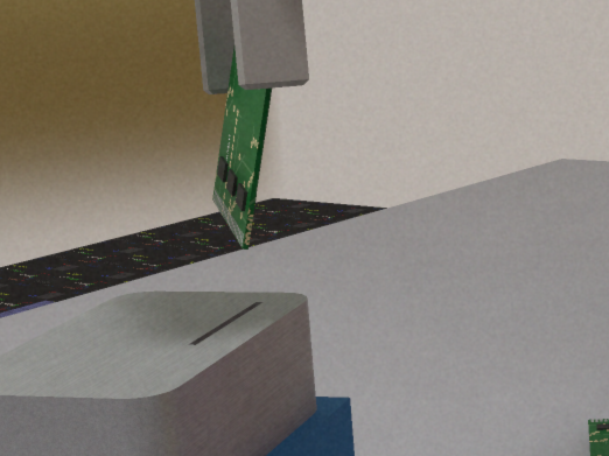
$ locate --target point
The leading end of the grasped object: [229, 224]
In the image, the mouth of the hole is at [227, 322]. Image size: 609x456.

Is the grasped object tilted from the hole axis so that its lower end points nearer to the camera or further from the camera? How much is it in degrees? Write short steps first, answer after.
If it were straight, the grasped object would be seen about 79° from end-on
It's seen about 73° from end-on
Its top leans 79 - 73 = 6° nearer to the camera, so its lower end points further from the camera
So: further, 6 degrees
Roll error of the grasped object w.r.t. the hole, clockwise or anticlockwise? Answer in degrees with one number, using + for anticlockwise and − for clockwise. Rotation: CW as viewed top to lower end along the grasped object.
35
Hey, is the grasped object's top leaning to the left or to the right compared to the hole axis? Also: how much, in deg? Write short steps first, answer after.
Lower end at [229, 224]
30 mm back along its center line: [243, 124]
If it were straight, that would be at [220, 121]
The difference has a component of 23.3 px to the right
At about 3.53 px/mm, that's 23.3 / 3.53 = 6.6 mm
Its top leans asin(6.6 / 30) = 13° that way, so its lower end points to the left
So: right, 13 degrees
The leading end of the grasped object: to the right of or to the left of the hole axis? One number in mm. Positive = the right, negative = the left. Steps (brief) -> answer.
Lower end at [229, 224], hole at [227, 322]
Gap along the axis ≈ 28.4 mm
Pushed straight in, it lands at [238, 318]
Its miss has a component of 11.2 px to the right
Scale that way ≈ 3.46 px/mm
Offset = 11.2 / 3.46 = 3.2 mm
So: 3.2
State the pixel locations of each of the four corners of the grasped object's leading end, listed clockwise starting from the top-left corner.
[212, 200], [217, 201], [247, 249], [242, 249]
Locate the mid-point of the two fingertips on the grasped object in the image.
[253, 90]
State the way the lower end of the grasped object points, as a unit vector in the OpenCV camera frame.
[-0.18, 0.95, 0.27]
